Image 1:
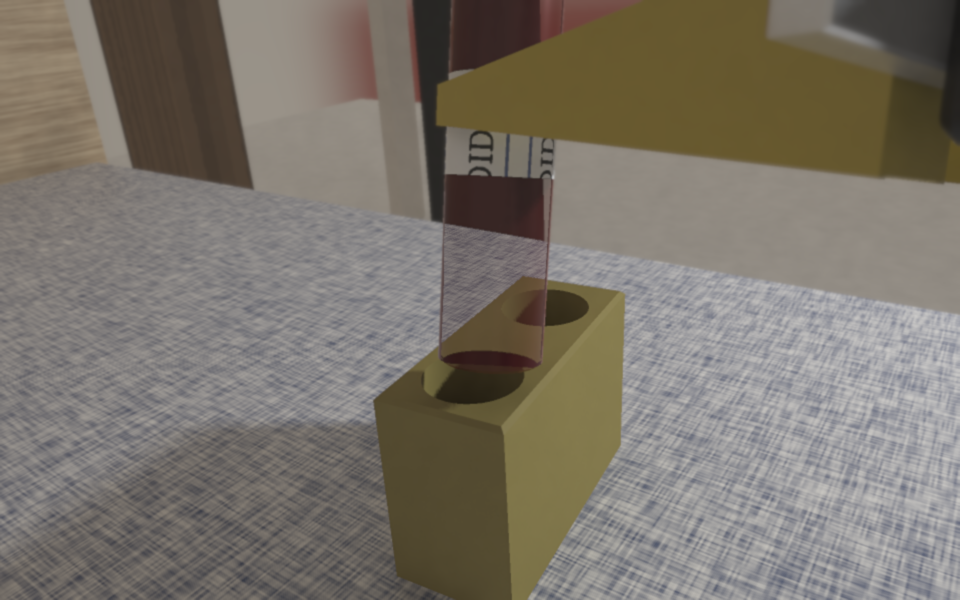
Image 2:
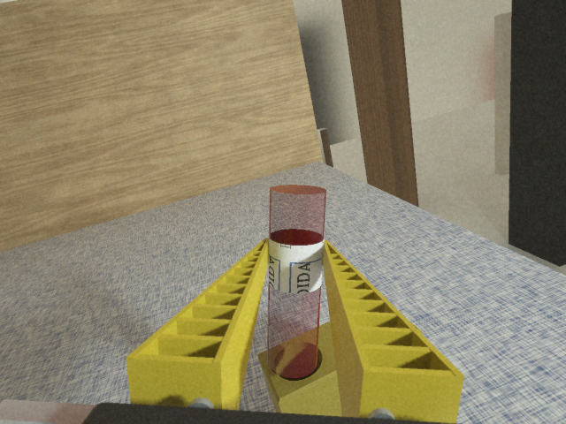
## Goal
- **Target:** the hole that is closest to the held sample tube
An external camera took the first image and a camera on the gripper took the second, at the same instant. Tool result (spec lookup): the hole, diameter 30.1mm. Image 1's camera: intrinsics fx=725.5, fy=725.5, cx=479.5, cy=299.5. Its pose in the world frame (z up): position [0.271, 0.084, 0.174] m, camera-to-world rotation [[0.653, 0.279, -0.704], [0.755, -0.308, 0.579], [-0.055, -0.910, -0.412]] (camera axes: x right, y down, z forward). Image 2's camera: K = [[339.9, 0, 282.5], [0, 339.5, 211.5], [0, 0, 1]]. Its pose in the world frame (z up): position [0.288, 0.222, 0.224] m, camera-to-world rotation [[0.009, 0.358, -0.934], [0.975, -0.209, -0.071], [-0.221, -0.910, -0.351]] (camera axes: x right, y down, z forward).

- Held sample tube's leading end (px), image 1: (490, 361)
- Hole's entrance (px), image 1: (472, 376)
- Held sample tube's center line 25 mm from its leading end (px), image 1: (494, 270)
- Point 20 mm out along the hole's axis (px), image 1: (468, 313)
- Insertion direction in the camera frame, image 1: [0.05, 0.91, 0.41]
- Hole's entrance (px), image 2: (297, 360)
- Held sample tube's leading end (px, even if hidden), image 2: (291, 361)
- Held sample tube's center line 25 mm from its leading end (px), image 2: (293, 322)
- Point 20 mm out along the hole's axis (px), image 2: (290, 334)
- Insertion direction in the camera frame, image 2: [0.22, 0.91, 0.35]
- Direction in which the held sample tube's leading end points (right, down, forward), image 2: [-0.02, 0.97, 0.23]
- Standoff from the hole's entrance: 9.7 mm
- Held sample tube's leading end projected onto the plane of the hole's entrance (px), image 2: (295, 374)
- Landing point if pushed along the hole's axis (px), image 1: (491, 392)
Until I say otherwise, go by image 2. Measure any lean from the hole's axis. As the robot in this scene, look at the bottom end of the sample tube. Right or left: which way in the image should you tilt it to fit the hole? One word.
right
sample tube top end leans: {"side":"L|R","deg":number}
{"side":"R","deg":15.2}
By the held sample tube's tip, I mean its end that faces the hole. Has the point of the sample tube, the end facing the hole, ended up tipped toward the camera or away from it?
Toward the camera
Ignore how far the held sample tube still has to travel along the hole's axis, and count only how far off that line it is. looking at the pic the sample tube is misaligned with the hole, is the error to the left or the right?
to the left
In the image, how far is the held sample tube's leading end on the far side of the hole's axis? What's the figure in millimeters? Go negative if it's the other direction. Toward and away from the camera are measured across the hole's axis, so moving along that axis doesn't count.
-10.1
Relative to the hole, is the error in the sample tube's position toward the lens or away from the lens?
Toward the lens
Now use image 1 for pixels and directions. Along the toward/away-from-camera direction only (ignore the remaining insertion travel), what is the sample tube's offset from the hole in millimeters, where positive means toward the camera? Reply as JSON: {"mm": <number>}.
{"mm": 9.5}
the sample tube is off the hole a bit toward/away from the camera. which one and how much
toward, 9.5 mm
